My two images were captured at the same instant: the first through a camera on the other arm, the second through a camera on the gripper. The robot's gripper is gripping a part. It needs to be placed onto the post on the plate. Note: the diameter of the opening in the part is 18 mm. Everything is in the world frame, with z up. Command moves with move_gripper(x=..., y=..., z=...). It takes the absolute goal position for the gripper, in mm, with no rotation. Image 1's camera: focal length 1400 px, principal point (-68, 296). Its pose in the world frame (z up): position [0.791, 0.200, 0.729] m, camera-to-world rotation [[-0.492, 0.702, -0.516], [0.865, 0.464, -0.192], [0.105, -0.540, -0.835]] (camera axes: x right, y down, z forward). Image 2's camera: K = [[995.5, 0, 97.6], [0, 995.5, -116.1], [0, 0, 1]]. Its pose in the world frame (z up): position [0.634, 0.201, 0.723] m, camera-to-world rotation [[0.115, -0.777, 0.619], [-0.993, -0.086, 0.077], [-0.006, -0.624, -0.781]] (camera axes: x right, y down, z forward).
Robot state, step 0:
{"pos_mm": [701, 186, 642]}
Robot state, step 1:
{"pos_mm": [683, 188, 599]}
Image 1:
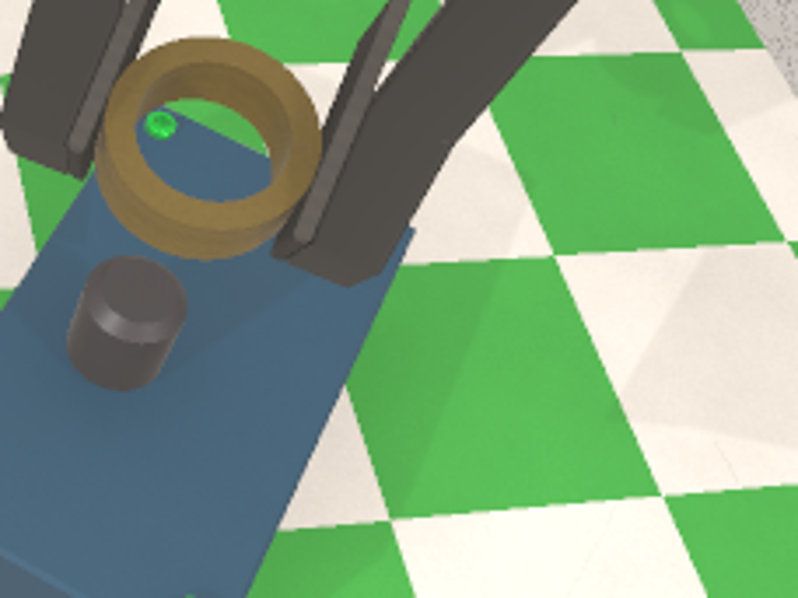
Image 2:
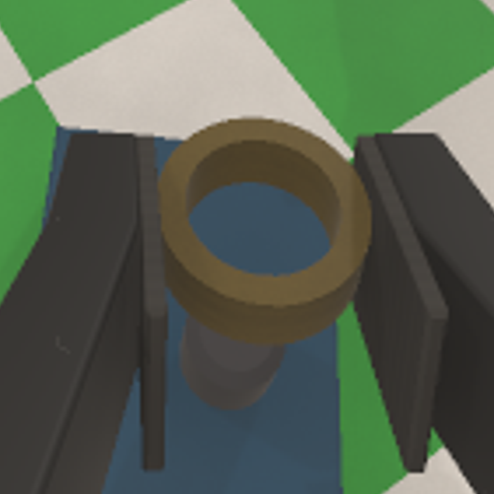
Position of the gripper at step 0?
[701, 186, 642]
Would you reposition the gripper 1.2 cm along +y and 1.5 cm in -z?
move_gripper(x=683, y=200, z=584)
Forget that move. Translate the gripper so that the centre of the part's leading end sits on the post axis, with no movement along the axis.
move_gripper(x=681, y=187, z=599)
